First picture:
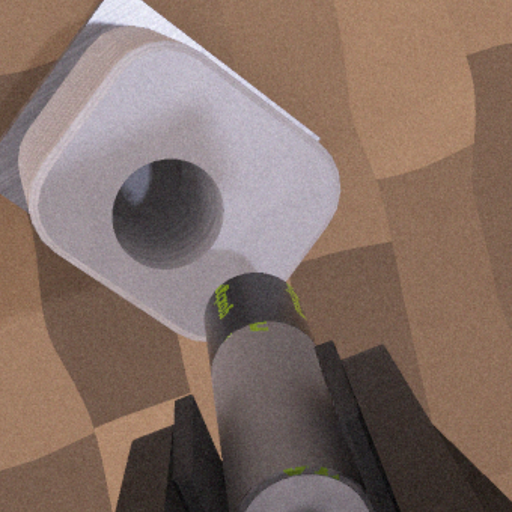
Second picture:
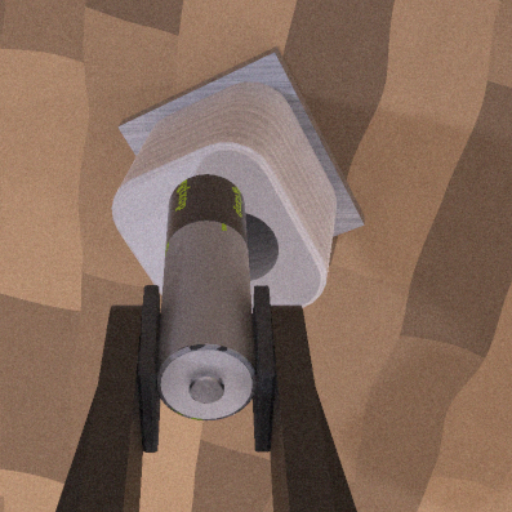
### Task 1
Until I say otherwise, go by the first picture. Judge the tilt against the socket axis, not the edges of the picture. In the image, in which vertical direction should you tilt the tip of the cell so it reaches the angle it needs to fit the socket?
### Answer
Down

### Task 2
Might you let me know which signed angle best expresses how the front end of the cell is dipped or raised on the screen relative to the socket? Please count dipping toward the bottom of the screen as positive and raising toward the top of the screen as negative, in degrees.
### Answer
-4°

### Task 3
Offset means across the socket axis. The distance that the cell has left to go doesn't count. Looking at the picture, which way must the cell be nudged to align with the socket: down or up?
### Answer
Up

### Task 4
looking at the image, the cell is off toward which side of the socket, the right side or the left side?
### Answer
the right side

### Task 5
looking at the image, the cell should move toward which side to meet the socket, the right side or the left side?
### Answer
the left side

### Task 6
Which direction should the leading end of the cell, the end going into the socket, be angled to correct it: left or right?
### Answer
left

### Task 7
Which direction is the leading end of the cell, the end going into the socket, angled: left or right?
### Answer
right
